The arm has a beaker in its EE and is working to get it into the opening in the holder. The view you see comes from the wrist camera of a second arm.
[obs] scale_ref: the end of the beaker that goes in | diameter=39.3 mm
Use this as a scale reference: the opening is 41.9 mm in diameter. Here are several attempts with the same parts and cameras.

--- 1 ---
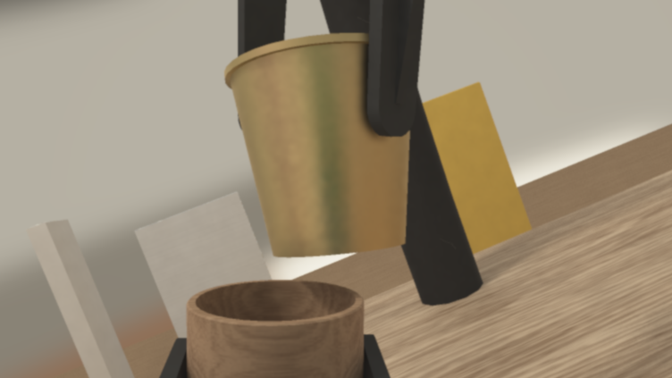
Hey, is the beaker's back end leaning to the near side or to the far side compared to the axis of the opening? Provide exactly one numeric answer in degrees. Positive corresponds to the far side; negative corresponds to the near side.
4

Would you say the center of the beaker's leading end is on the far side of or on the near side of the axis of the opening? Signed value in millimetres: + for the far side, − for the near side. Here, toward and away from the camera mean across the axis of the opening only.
16.4
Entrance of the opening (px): (276, 297)
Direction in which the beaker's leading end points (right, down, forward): [0.10, 0.99, -0.01]

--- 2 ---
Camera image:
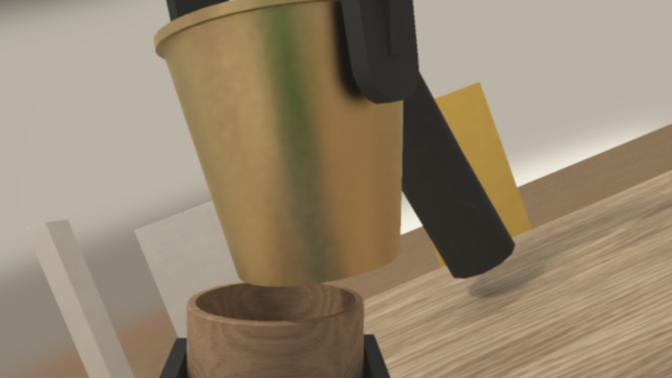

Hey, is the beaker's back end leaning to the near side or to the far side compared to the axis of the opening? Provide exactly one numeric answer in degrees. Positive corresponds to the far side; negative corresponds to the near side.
-4

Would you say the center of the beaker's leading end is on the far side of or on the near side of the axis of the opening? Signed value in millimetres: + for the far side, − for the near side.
-11.4
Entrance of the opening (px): (276, 297)
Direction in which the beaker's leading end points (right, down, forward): [0.15, 0.98, 0.13]

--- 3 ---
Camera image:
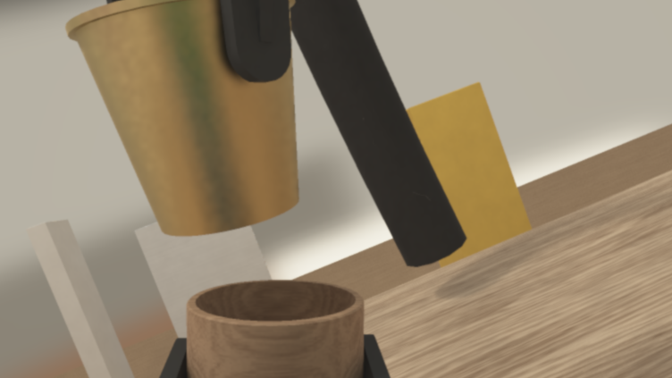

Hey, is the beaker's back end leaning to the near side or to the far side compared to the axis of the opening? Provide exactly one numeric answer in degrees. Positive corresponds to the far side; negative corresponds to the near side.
-9

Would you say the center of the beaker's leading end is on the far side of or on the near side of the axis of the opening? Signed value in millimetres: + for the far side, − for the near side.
12.6
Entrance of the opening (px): (276, 297)
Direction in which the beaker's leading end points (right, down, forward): [0.18, 0.95, 0.24]

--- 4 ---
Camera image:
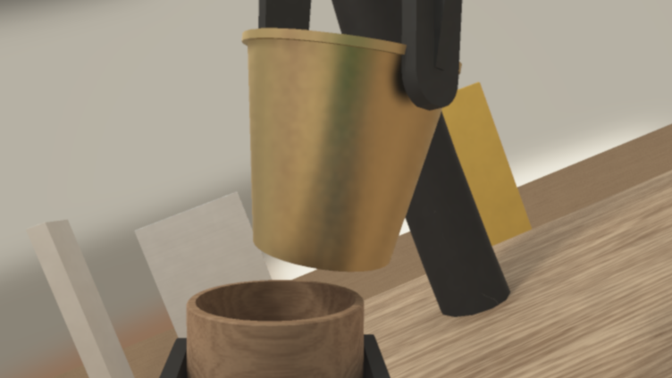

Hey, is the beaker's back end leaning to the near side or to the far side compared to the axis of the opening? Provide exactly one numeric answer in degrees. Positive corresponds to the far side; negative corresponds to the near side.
-8

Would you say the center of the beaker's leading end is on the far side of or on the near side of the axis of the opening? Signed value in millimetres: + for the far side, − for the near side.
9.9
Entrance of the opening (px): (276, 297)
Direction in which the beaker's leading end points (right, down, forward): [-0.14, 0.97, 0.19]
